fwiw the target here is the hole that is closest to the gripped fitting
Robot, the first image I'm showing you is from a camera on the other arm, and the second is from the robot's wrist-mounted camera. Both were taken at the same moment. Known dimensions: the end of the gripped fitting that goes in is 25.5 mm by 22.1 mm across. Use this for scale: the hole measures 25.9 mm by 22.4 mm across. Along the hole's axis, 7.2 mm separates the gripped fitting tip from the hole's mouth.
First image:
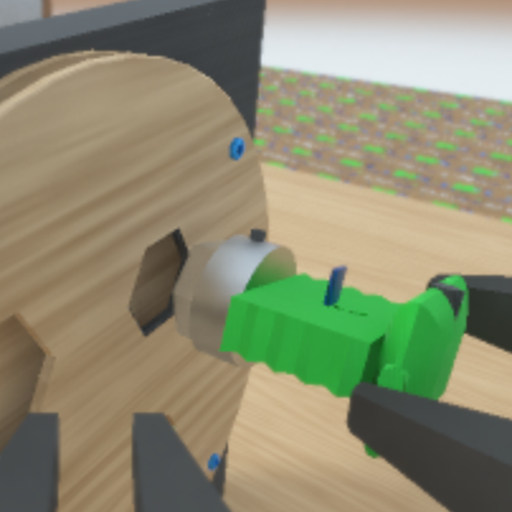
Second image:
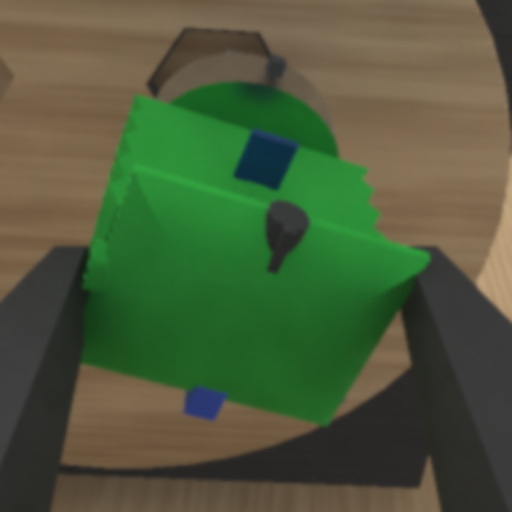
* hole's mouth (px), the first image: x=161, y=282
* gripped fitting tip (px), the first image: x=197, y=285
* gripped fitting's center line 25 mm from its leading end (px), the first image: x=295, y=318
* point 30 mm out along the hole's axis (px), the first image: x=277, y=322
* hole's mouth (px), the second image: x=218, y=88
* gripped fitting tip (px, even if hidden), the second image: x=242, y=109
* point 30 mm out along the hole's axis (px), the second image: x=213, y=175
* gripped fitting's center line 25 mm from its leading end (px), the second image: x=242, y=187
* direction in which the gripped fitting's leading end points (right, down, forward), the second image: [0.00, -0.47, 0.88]
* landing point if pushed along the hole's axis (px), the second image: x=242, y=91
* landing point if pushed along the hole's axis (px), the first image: x=172, y=276

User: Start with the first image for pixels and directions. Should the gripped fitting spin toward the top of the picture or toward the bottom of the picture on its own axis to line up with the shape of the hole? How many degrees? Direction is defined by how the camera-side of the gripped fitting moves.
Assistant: 16.4° down

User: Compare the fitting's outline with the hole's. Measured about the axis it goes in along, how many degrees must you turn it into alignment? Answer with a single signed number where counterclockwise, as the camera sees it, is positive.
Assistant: +16.4 degrees

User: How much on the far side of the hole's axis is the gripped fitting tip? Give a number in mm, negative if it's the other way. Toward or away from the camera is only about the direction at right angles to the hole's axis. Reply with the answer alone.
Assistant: 4.0

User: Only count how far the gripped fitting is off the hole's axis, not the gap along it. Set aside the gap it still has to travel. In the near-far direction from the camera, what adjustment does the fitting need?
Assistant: Move it nearer the camera.

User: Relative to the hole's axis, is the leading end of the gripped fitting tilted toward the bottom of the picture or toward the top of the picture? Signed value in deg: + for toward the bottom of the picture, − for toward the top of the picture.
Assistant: -0.2

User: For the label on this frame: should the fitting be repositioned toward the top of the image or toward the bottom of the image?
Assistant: Bottom
